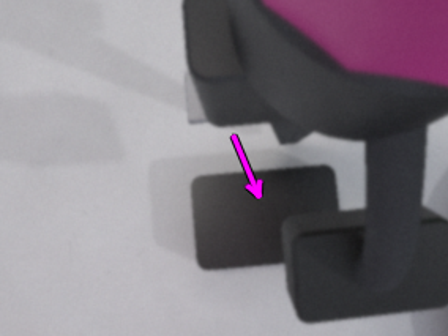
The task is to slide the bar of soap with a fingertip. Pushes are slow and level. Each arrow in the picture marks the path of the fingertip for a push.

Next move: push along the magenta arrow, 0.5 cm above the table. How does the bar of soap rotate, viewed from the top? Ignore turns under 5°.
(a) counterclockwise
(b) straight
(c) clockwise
b
